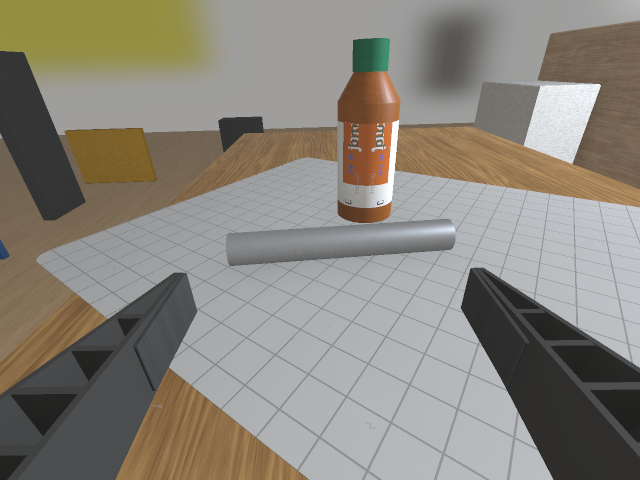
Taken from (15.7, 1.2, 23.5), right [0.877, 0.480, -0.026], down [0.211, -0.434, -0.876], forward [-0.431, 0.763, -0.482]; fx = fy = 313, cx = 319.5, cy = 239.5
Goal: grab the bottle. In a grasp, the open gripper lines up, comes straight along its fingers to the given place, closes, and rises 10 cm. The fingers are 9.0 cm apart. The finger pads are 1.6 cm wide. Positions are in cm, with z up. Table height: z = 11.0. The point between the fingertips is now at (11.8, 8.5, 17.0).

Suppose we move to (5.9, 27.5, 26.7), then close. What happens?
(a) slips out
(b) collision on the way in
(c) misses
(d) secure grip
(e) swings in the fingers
c

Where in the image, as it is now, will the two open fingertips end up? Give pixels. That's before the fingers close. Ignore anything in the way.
(312, 16) and (436, 12)

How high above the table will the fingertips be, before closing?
15.7 cm

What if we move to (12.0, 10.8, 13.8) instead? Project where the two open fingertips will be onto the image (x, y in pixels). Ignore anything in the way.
(251, 322) and (460, 320)

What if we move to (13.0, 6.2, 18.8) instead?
(134, 299) and (522, 293)

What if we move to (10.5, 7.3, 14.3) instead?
(155, 359) and (404, 357)
